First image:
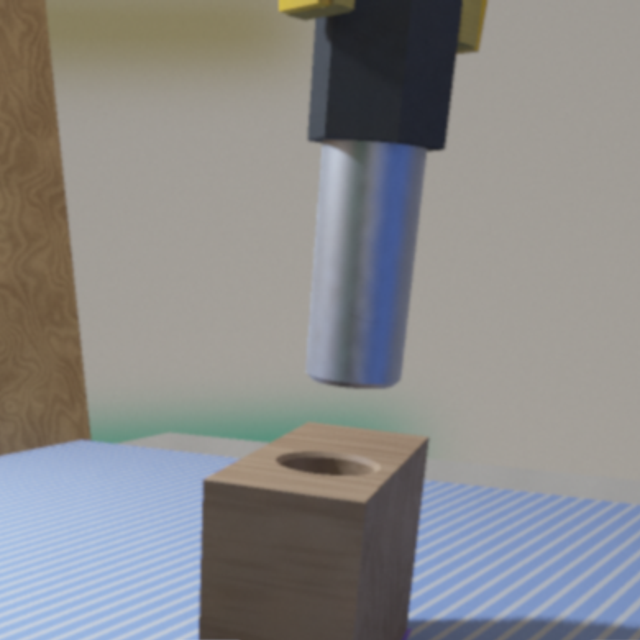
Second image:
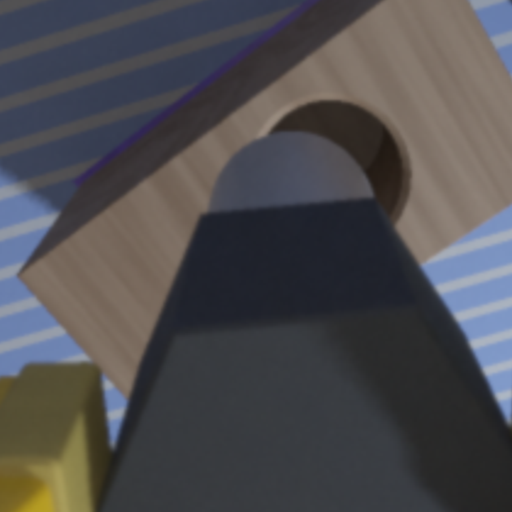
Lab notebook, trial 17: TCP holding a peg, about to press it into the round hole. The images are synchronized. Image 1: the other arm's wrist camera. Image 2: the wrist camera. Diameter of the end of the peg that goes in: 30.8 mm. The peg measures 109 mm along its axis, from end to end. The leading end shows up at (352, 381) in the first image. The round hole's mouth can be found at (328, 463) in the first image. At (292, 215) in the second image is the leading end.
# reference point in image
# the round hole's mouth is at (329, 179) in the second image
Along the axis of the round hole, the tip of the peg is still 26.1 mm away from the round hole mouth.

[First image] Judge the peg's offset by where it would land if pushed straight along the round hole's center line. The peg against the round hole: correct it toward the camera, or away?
toward the camera

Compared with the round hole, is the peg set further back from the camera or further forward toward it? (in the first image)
Further back

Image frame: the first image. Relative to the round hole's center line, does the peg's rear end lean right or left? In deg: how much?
1 degree right

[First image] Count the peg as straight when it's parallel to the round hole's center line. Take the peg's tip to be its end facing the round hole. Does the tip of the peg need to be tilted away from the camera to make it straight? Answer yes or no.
no

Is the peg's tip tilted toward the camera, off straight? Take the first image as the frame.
No.

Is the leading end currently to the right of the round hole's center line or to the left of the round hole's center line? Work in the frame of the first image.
right

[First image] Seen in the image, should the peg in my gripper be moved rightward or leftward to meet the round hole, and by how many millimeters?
Leftward, 5.7 mm

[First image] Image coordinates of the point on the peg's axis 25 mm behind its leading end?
(360, 300)

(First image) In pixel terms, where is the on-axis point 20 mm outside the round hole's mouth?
(333, 401)

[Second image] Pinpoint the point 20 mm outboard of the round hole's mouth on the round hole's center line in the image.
(333, 205)

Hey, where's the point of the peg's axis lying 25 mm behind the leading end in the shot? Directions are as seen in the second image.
(294, 252)

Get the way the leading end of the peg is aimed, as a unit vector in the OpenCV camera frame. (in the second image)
[-0.05, -0.48, 0.88]

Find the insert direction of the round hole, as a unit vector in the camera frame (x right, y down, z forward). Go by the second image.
[-0.03, -0.51, 0.86]

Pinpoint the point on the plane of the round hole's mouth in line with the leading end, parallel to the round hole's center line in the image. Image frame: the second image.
(291, 181)

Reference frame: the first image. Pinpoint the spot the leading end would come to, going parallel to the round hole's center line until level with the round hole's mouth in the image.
(346, 460)

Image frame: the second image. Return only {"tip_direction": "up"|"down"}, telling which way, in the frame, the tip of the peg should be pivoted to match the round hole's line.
{"tip_direction": "up"}

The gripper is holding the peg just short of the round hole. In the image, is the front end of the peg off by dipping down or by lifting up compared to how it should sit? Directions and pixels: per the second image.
down
